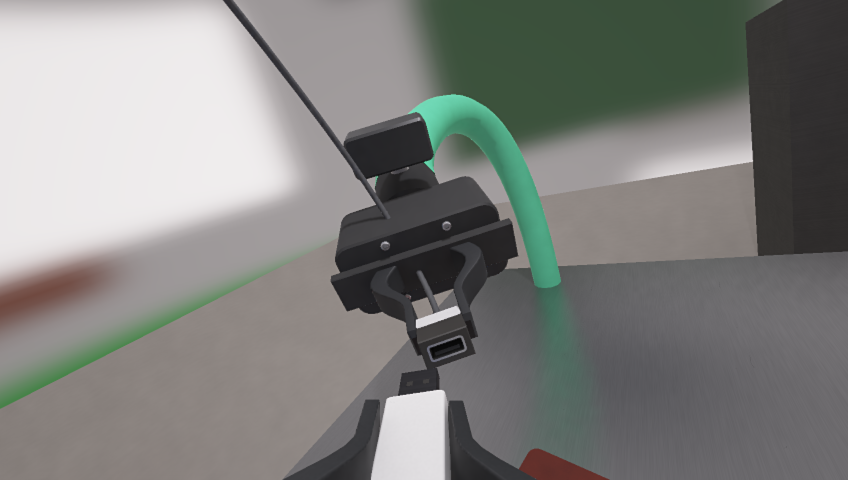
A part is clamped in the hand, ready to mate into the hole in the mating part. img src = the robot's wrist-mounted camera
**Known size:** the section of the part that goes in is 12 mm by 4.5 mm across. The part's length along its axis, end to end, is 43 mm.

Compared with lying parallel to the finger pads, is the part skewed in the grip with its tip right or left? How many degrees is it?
right, 4 degrees
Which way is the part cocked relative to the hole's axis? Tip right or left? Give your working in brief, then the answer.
Tip at (420, 375)
30 mm back along its center line: (412, 461)
If it were straight, that would be at (426, 442)
The difference has a component of 16.6 px left
At about 4.11 px/mm, that's 16.6 / 4.11 = 4.0 mm
Its tail end leans asin(4.0 / 30) = 8° that way, so its tip points right
So: right
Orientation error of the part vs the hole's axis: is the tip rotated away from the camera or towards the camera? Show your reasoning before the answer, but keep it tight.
Tip at (420, 375)
30 mm back along its center line: (412, 461)
If it were straight, that would be at (426, 442)
The difference has a component of 18.1 px away from the camera
At about 3.7 px/mm, that's 18.1 / 3.7 = 4.9 mm
Its tail end leans asin(4.9 / 30) = 9° that way, so its tip points towards the camera
So: towards
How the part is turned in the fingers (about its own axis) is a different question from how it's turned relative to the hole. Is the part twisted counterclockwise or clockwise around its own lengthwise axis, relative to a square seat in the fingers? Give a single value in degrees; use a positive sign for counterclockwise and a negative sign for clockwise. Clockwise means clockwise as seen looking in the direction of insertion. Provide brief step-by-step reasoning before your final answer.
Across its tip, its midline runs from (403, 378) to (438, 372)
Square in the fingers, that would run from (402, 374) to (438, 376)
So it's rolled about 14° counterclockwise
So: 14
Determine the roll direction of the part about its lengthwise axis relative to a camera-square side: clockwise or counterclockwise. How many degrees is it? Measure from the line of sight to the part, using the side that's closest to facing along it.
counterclockwise, 17 degrees
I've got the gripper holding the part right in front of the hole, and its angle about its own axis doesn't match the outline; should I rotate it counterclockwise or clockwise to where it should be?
Rotate it 6° counterclockwise.
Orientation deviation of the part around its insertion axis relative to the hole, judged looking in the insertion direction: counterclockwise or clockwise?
clockwise
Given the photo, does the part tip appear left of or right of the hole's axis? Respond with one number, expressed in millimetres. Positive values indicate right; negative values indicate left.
-10.6
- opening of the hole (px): (446, 348)
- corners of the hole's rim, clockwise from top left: (428, 348), (460, 336), (465, 349), (433, 360)
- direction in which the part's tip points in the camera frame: [0.05, -0.31, 0.95]
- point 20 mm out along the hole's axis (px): (454, 378)
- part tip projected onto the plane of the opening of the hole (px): (419, 355)
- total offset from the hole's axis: 10.6 mm
